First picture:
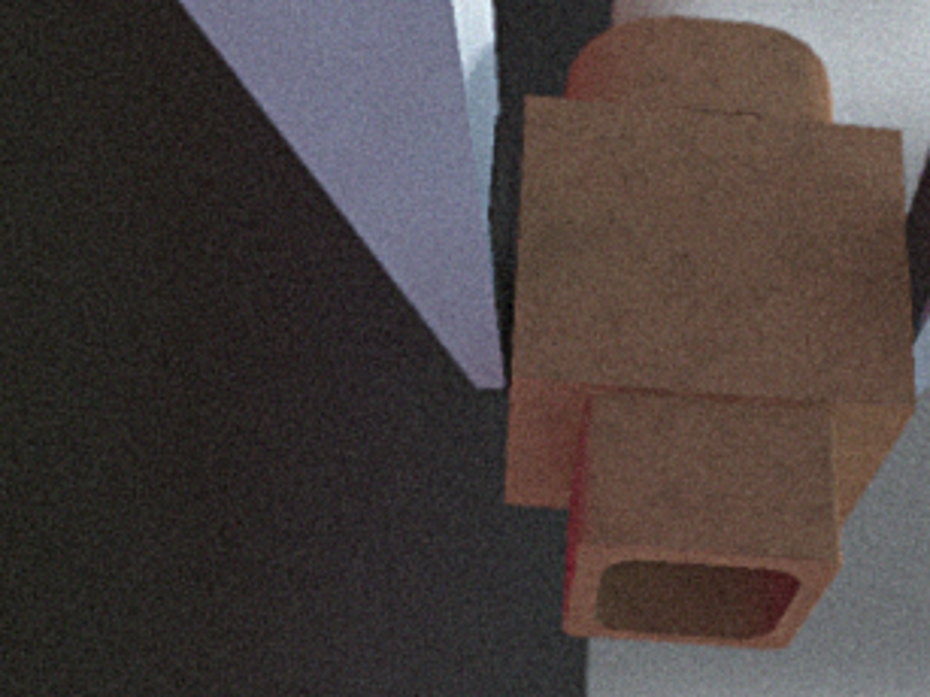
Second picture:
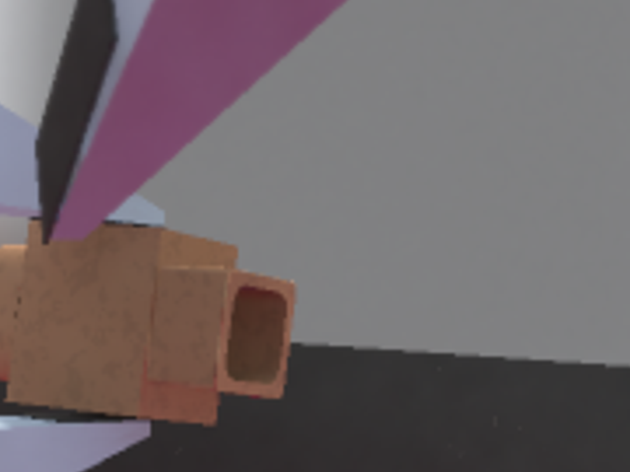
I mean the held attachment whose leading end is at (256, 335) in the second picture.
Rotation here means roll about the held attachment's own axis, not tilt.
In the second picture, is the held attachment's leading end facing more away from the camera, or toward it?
Toward

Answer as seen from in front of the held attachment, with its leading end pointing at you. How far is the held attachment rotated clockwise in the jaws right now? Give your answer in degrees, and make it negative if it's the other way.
4

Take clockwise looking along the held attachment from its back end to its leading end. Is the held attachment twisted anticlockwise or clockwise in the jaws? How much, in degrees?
4° anticlockwise

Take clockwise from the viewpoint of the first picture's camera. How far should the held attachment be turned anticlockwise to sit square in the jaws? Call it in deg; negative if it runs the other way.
4

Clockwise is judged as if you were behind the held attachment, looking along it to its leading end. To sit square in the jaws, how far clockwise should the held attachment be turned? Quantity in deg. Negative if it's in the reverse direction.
4
